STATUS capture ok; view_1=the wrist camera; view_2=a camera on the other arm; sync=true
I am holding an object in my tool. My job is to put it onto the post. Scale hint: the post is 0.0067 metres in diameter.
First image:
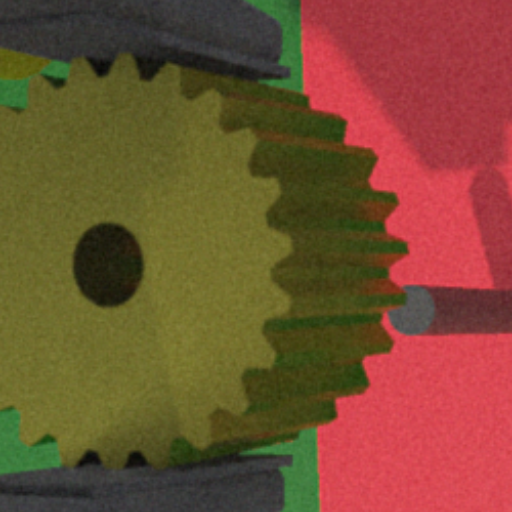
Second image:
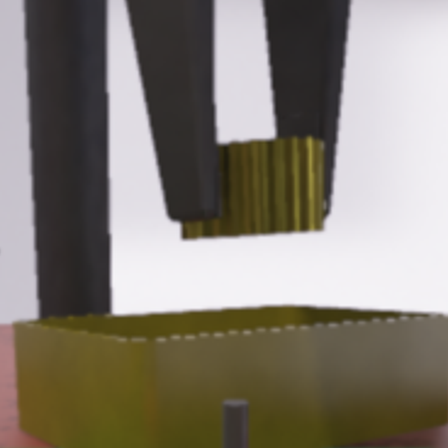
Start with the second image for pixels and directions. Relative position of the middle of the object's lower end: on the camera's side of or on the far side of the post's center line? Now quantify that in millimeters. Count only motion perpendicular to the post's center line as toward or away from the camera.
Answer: far side, 1 mm

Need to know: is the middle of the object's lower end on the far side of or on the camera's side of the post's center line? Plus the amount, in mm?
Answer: far side, 1 mm

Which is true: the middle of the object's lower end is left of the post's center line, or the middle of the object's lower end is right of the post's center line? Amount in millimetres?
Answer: right, 4 mm

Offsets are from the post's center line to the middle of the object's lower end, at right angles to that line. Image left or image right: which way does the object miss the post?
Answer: Image right

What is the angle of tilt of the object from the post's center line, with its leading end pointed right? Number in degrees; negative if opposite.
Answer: 2
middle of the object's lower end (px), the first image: (246, 265)
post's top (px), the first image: (410, 310)
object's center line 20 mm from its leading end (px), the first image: (116, 265)
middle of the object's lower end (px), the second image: (252, 236)
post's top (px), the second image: (235, 402)
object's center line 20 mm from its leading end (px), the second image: (248, 153)
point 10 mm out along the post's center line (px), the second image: (235, 364)
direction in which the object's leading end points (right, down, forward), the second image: [0.06, 0.98, 0.20]
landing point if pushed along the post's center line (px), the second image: (251, 401)
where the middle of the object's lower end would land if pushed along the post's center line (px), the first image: (425, 278)
